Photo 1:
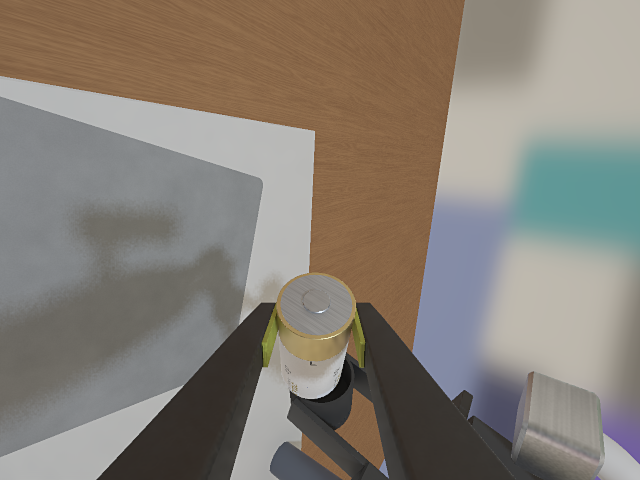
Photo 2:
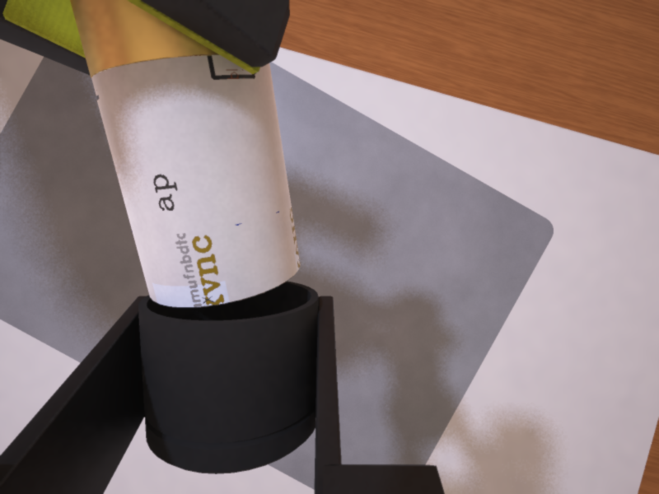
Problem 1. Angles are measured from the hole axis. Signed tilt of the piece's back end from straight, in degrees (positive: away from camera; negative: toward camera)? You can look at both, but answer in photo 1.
-11°

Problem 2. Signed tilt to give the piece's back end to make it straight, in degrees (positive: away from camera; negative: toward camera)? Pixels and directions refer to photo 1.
+11°

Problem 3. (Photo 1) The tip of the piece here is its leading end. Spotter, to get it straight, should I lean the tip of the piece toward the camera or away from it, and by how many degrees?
Toward the camera, 11°

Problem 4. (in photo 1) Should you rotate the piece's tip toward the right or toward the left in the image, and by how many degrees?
Toward the right, 3°

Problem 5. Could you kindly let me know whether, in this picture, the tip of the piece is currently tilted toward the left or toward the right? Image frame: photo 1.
The tip is tilted toward the left.

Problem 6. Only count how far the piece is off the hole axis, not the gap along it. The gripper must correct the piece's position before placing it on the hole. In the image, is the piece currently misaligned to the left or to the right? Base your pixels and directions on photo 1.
To the left

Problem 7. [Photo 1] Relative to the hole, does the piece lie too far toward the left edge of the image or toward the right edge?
It lies too far toward the left edge.

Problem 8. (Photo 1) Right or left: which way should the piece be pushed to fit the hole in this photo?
It should be pushed to the right.

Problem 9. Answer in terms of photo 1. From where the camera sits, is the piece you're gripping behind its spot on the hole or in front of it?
Behind

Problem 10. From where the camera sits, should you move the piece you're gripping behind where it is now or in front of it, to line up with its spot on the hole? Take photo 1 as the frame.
In front

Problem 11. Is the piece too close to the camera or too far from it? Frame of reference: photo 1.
Too far
